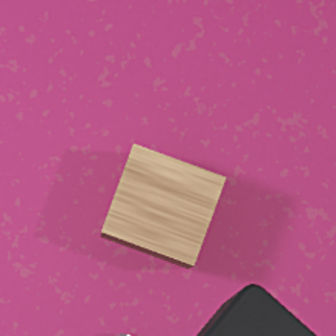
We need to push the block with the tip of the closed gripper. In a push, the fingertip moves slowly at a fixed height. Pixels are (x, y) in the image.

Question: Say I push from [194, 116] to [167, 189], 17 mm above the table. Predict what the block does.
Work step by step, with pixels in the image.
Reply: In the image, it goes mostly down.
The center of mass is at [161, 207].
The push's line passes through the center of mass.
Pushing down, through the center of mass, slides it with almost no turn.
Answer: It slides along with almost no turn.
